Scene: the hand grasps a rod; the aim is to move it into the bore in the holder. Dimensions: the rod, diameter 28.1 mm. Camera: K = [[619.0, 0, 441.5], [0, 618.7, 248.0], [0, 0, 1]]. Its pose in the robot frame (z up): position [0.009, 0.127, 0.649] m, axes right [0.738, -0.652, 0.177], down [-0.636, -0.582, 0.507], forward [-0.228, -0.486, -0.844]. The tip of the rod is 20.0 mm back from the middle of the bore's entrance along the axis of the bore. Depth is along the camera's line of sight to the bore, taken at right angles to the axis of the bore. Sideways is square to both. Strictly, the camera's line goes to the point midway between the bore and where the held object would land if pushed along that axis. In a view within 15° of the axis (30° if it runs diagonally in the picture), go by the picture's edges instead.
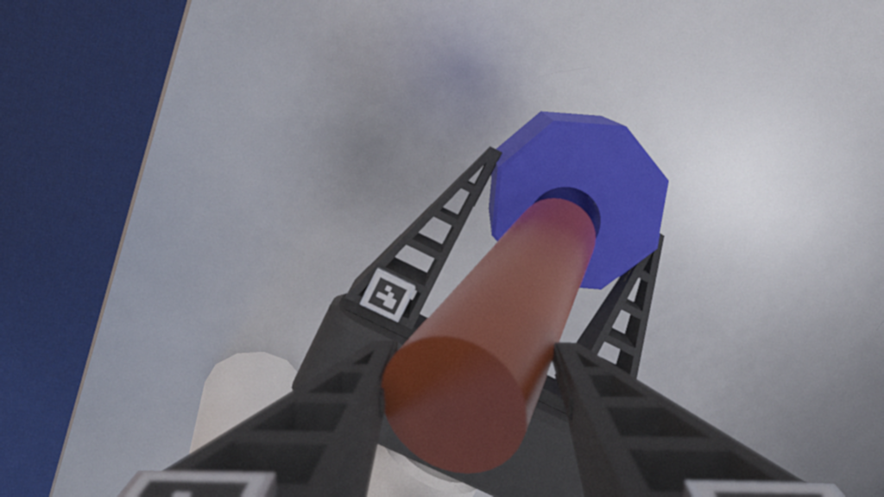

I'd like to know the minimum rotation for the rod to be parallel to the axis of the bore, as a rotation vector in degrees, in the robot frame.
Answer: [11, 12, -4]

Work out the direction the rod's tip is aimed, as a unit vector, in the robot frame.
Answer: [0.21, -0.49, -0.85]

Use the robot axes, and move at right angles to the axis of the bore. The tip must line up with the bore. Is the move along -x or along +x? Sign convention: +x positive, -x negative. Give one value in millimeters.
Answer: 4.5

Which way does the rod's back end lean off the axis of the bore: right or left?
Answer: Left

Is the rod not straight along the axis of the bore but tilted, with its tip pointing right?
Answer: Yes
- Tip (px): (554, 237)
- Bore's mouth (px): (563, 222)
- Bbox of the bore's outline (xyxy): [526, 186, 600, 257]
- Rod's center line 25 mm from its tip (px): (542, 258)
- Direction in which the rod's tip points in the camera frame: [0.33, -0.28, 0.90]
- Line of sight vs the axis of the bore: 17 deg
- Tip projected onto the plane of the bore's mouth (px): (548, 223)
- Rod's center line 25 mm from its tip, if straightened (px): (565, 258)
